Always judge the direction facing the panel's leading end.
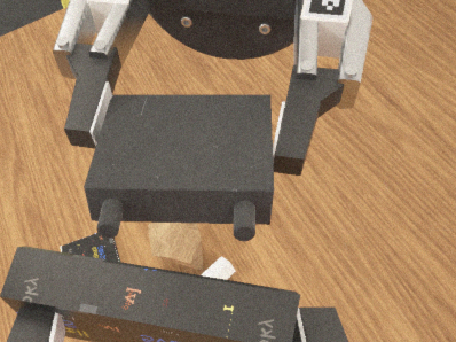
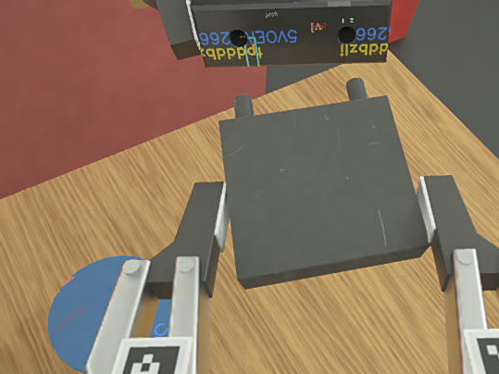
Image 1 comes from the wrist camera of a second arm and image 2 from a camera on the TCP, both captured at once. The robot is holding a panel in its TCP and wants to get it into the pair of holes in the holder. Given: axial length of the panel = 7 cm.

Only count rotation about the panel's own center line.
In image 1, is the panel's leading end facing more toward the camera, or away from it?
Toward
